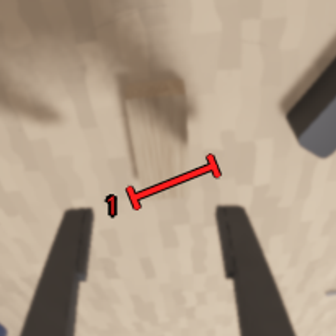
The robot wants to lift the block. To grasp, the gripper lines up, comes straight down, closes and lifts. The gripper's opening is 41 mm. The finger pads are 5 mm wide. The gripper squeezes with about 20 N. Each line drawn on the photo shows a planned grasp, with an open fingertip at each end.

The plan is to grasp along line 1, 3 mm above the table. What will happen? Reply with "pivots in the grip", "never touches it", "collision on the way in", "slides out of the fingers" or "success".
slides out of the fingers
